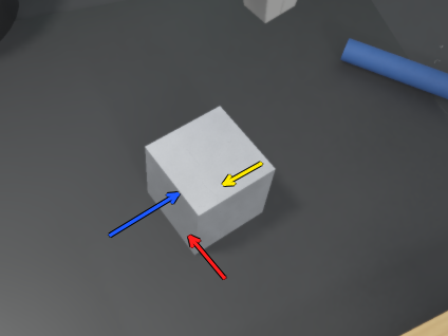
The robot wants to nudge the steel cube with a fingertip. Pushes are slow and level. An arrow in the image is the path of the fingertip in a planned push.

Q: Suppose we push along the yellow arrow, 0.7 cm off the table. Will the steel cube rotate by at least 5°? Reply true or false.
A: false
